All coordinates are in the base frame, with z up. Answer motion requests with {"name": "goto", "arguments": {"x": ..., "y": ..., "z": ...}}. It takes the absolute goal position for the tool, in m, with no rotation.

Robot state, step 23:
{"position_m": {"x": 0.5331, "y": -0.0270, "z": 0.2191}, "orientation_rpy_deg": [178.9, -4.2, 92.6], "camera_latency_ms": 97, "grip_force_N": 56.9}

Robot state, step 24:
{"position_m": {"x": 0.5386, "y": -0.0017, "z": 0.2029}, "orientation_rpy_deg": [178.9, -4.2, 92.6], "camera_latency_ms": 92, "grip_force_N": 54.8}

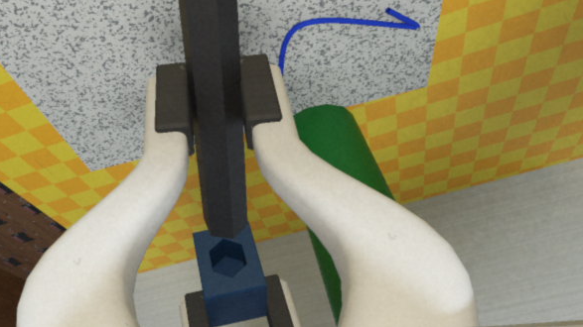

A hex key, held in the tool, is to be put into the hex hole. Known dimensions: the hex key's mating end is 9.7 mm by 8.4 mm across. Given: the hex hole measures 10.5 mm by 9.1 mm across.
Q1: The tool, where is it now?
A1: {"x": 0.5386, "y": -0.0017, "z": 0.2029}
